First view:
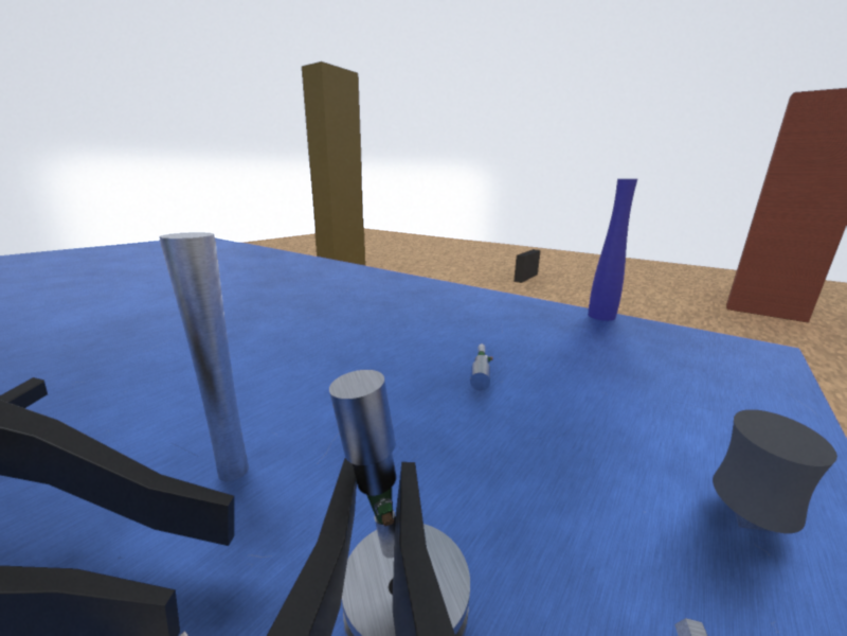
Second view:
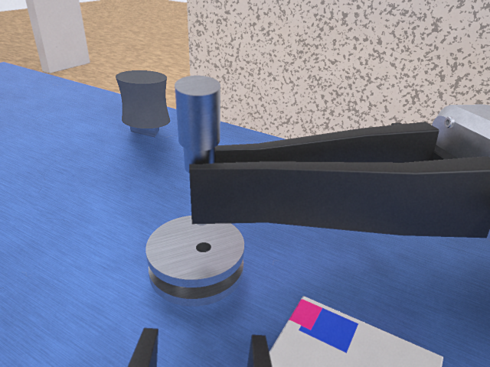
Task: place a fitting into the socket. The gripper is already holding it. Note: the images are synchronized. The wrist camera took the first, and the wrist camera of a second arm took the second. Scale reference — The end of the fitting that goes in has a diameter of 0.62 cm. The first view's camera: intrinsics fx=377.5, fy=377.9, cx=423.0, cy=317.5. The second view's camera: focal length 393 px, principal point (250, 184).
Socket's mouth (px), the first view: (398, 586)
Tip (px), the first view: (391, 549)
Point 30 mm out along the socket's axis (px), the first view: (397, 516)
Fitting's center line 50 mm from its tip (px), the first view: (363, 415)
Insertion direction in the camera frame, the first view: [-0.02, 0.94, 0.34]
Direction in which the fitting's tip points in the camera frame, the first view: [0.12, 0.93, 0.35]
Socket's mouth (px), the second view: (203, 247)
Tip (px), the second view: (201, 220)
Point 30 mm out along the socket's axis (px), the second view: (201, 189)
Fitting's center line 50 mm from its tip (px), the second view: (198, 112)
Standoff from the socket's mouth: 16.2 mm
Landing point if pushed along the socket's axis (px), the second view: (202, 250)
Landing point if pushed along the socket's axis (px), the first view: (392, 585)
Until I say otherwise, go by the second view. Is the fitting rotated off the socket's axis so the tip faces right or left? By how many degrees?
0 degrees
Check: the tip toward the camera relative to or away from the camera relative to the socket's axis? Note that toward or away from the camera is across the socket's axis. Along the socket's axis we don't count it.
Toward
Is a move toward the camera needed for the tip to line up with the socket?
No
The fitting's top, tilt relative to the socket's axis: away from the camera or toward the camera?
Toward
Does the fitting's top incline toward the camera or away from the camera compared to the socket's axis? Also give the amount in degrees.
Toward, 8 degrees
